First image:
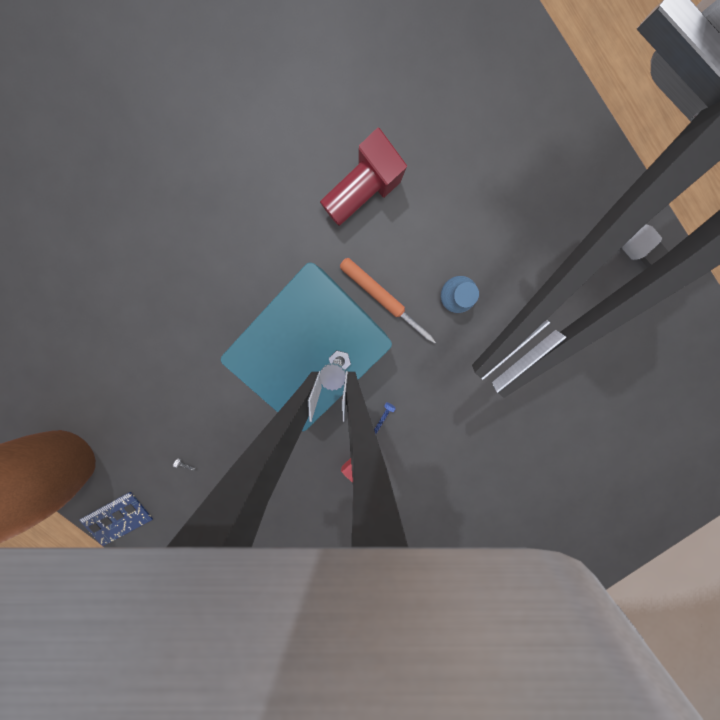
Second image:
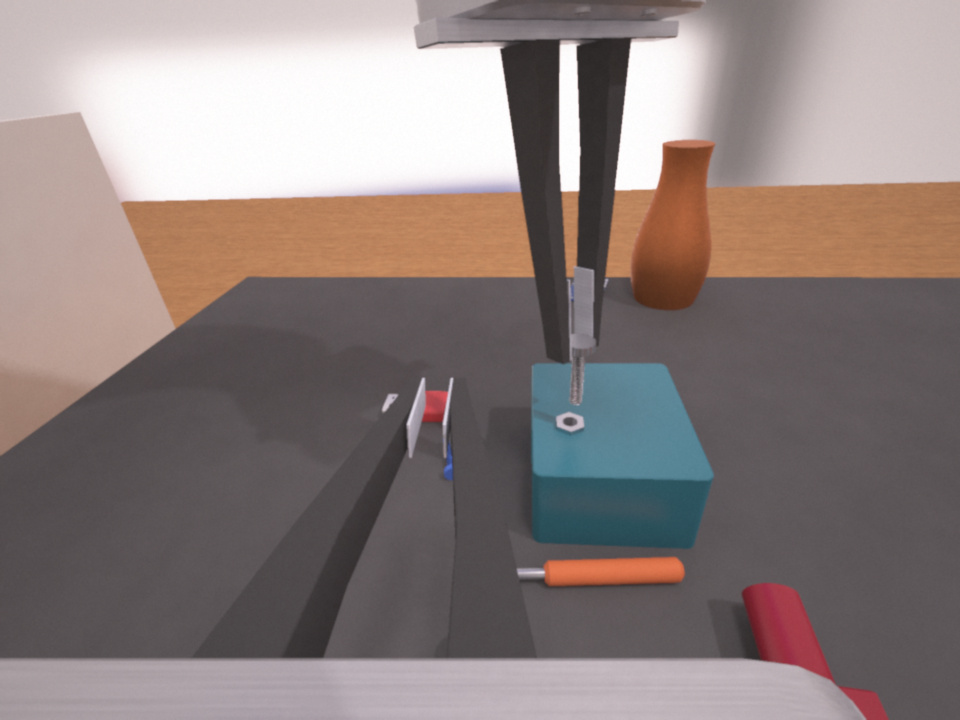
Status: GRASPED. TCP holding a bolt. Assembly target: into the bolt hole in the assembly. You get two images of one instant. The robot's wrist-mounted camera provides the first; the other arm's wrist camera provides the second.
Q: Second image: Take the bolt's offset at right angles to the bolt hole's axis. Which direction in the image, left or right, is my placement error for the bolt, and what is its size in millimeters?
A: Right, 2.0 mm

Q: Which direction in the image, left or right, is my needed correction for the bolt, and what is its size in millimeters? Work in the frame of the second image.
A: Left, 2.0 mm

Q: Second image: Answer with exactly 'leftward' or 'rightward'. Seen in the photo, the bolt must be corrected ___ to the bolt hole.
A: leftward
